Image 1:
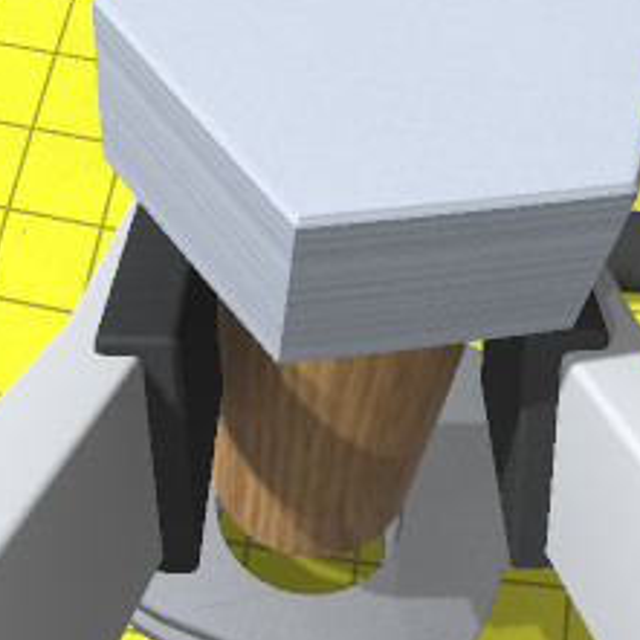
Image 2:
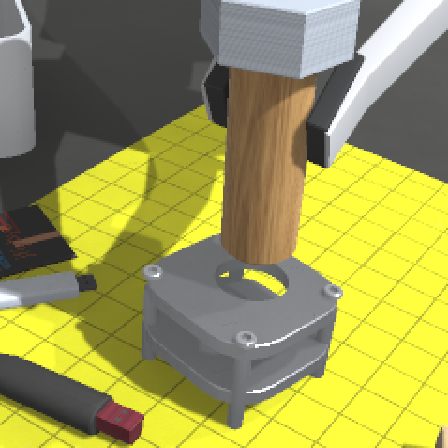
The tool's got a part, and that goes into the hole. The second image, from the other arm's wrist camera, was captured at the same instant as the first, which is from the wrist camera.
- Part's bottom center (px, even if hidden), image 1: [310, 469]
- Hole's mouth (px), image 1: [310, 505]
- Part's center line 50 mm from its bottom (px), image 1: [356, 250]
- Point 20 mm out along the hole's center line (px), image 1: [323, 455]
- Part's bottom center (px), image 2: [258, 246]
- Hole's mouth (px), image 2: [251, 278]
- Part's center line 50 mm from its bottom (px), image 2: [271, 99]
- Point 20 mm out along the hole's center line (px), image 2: [258, 224]
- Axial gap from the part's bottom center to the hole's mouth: 12.8 mm
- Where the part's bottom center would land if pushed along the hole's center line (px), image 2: [253, 280]
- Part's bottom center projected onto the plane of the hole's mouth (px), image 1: [303, 500]
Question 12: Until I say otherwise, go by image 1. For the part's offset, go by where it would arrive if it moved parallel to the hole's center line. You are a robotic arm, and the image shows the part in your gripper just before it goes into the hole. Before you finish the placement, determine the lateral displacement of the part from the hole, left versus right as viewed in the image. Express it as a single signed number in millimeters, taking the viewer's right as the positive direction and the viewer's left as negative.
-1.0 mm
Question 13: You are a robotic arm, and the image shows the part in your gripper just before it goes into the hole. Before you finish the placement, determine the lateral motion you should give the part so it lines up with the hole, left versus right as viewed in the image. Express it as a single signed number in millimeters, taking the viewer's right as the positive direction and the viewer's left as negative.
+1.0 mm
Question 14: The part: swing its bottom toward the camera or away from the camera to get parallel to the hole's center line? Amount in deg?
Away, 4 deg
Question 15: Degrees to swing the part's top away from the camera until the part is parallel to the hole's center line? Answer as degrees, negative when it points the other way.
-4
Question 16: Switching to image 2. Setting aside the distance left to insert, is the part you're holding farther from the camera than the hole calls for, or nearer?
Nearer
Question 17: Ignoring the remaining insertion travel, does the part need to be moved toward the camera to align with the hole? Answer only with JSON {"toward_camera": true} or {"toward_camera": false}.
{"toward_camera": false}
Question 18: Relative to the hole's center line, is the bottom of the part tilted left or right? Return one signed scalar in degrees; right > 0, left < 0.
1
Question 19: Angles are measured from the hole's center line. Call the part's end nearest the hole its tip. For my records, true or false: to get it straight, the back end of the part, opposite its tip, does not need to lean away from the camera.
False
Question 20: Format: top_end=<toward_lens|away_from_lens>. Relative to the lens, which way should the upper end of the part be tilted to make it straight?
top_end=away_from_lens
